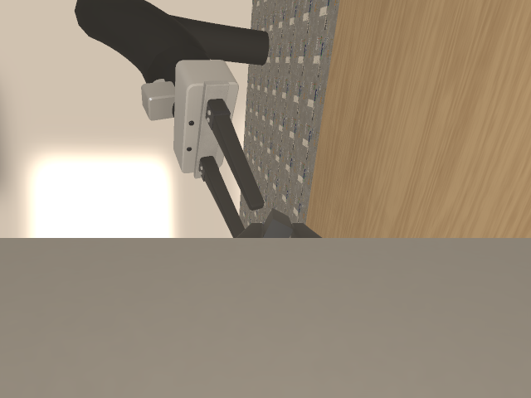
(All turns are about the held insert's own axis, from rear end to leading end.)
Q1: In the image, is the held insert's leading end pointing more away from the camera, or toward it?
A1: away
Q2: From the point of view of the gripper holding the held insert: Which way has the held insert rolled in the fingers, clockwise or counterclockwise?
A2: clockwise
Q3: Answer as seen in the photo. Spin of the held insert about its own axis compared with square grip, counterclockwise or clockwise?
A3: clockwise
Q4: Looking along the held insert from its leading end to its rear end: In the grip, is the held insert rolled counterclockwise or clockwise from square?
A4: counterclockwise
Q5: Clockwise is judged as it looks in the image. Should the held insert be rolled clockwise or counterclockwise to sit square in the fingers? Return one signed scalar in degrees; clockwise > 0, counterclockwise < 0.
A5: -27.6
